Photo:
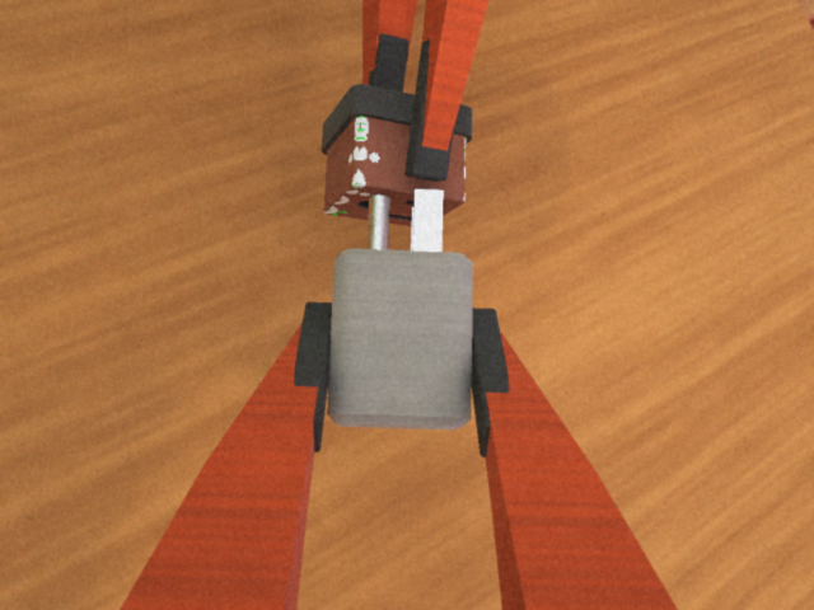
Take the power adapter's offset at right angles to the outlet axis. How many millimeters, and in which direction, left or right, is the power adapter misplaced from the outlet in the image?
3.0 mm, right

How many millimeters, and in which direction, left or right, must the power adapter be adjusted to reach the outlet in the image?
3.0 mm, left

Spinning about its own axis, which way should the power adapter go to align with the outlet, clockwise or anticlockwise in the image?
It should go clockwise.

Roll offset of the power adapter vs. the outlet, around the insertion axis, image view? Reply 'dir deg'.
ccw 20

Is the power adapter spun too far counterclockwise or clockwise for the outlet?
Counterclockwise

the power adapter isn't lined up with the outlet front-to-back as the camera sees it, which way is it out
forward, toward the camera

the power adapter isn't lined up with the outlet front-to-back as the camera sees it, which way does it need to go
back, away from the camera

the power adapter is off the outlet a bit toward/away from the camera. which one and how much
toward, 14.0 mm
